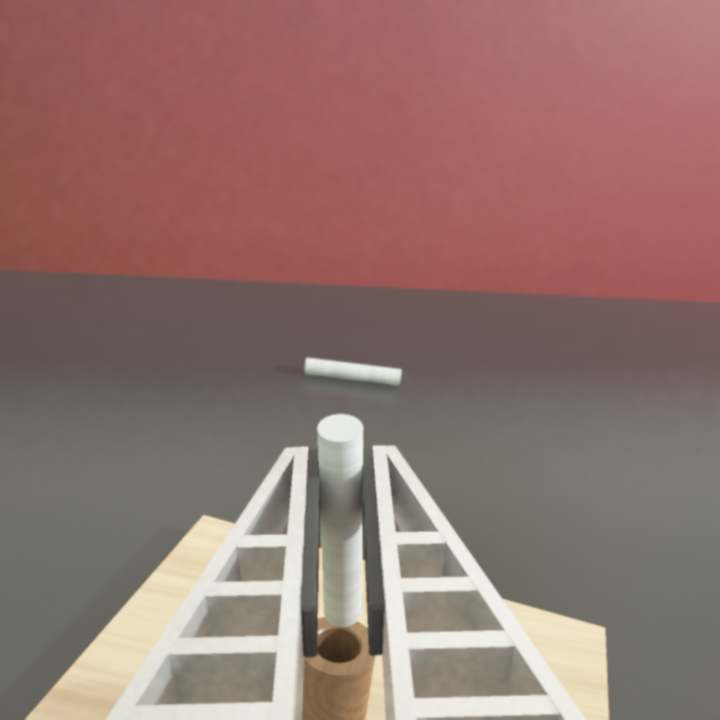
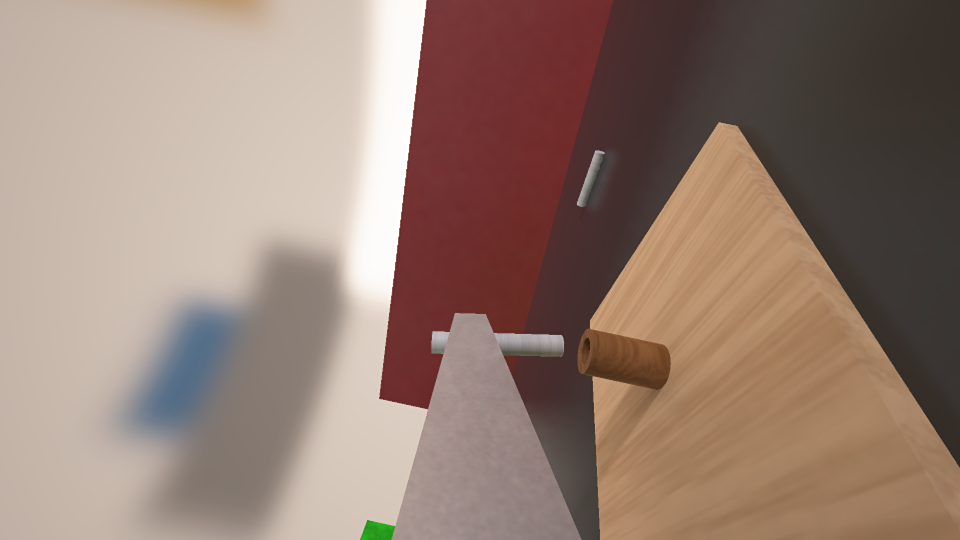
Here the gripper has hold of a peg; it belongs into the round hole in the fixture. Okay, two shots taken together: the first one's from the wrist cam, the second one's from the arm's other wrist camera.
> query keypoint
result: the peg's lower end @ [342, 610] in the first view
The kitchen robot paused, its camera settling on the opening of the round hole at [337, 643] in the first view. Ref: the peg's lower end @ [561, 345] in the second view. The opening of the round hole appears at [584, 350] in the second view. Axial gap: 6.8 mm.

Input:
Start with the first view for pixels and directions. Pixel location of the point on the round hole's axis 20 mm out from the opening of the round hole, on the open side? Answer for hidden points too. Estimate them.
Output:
[351, 540]
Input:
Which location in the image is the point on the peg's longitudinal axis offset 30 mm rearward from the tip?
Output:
[340, 460]
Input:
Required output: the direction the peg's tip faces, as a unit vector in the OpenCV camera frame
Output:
[0.00, 0.86, 0.51]
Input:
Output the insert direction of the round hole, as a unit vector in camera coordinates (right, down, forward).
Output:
[-0.11, 0.92, 0.38]
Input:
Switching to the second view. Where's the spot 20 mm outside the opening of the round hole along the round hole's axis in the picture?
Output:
[514, 335]
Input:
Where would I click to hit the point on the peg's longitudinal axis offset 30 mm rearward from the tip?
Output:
[452, 342]
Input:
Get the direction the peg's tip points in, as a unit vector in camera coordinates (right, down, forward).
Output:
[1.00, 0.04, 0.06]
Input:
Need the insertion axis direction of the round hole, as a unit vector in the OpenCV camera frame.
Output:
[0.98, 0.21, -0.01]
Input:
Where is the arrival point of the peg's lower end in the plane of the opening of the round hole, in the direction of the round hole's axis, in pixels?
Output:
[584, 350]
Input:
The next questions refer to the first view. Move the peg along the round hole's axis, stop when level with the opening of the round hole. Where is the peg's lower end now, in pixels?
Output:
[338, 644]
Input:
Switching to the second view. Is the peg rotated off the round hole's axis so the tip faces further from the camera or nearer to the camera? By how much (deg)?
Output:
further, 2 degrees
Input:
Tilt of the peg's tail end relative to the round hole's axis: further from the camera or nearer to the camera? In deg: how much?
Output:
nearer, 2 degrees
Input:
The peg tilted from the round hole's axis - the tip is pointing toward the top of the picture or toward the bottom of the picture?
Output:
up
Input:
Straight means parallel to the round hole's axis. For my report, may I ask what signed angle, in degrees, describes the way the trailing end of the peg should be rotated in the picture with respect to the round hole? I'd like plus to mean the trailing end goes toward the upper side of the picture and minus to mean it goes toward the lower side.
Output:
+10°
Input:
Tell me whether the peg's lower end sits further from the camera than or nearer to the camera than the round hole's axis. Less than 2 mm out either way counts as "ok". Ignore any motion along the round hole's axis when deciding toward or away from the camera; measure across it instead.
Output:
ok
